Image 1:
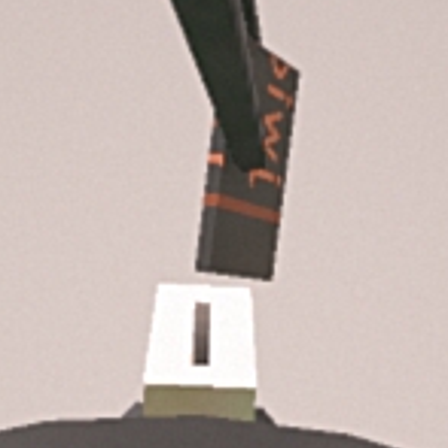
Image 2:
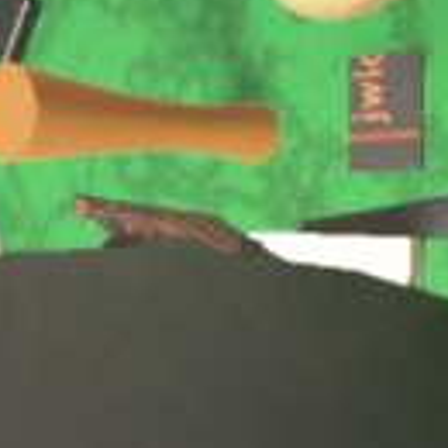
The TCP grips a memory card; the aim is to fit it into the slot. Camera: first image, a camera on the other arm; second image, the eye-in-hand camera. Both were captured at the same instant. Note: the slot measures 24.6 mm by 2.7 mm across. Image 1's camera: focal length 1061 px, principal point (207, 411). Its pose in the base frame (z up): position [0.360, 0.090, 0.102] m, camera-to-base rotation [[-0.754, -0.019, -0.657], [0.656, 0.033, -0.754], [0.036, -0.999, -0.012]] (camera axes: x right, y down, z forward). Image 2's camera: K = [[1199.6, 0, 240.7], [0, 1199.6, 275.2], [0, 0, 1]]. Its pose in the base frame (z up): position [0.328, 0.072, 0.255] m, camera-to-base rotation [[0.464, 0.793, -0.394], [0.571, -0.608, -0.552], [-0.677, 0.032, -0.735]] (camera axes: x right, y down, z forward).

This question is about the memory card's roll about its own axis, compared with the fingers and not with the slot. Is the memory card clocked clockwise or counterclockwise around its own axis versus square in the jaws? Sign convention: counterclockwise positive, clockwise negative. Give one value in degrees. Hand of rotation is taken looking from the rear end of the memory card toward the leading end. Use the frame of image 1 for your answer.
-26
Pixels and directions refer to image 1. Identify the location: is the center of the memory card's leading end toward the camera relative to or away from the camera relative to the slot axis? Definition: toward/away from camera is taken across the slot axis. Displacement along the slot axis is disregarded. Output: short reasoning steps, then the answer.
Image 1: leading end at (236, 277), slot at (202, 330)
Image 2: leading end at (269, 255), slot at (290, 283)
Let g be the gap along the axis, d the offset away from image 1's camera, and s the offset to the right in image 1
s ≈ 4.5 mm
In image 1 it looks 7.9 mm out along the axis: 0.92 g + 0.39 d - 0.01 s = 7.9
In image 2 it looks 2.1 mm out along the axis: 0.24 g + 0.94 d - 0.25 s = 2.1
Solving: g = 8.1 mm, d = 1.4 mm
Answer: away
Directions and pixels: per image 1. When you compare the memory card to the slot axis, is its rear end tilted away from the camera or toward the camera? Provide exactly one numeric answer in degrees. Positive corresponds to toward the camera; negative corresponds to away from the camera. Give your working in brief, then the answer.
If it were straight, the memory card would be seen about 70° from end-on
It's seen about 90° from end-on
Its rear end leans 90 - 70 = 20° away from the camera, so its leading end points toward the camera
Answer: -20
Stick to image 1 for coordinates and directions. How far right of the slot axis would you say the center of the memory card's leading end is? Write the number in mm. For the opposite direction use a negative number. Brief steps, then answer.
Leading end at (236, 277), slot at (202, 330)
Gap along the axis ≈ 8.0 mm
Pushed straight in, it lands at (233, 328)
Its miss has a component of 30.3 px right
Scale that way ≈ 6.8 px/mm
Offset = 30.3 / 6.8 = 4.5 mm
Answer: 4.5
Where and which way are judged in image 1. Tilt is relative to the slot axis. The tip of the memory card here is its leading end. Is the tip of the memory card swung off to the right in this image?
No.
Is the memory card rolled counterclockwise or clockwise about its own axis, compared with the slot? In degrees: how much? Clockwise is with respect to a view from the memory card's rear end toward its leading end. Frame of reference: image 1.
clockwise, 26°
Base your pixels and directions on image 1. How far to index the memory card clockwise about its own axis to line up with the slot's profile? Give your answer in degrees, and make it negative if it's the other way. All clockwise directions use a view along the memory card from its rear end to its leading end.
-26
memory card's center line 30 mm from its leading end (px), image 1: (263, 65)
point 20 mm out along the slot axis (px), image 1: (208, 197)
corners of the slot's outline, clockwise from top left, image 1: (195, 299), (212, 300), (210, 365), (191, 364)
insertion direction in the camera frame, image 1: [-0.04, 0.89, 0.46]
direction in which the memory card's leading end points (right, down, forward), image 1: [-0.12, 0.98, 0.13]
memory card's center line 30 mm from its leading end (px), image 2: (138, 241)
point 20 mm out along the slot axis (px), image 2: (256, 290)
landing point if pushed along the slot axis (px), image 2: (282, 254)
